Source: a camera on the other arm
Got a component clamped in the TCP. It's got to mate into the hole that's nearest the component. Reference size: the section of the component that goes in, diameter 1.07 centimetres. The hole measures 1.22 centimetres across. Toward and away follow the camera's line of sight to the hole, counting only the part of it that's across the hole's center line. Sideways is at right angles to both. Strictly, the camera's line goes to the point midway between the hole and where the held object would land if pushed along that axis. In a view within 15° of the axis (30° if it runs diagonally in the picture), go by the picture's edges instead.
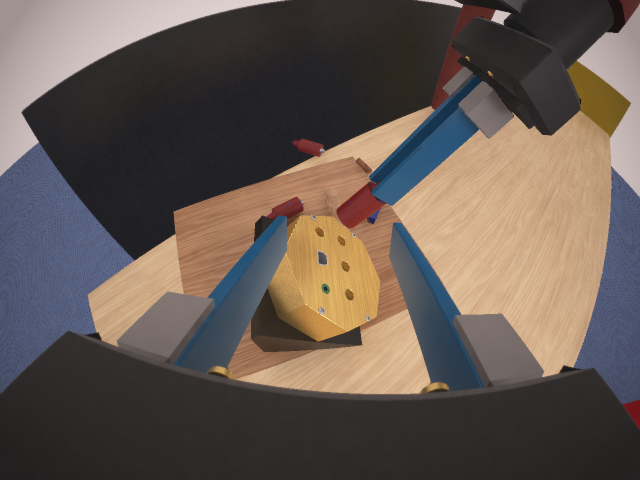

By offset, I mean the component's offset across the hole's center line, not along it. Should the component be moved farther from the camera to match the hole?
Yes

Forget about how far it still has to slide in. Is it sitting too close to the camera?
Yes

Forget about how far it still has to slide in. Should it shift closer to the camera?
No

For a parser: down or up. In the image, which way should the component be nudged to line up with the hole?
up
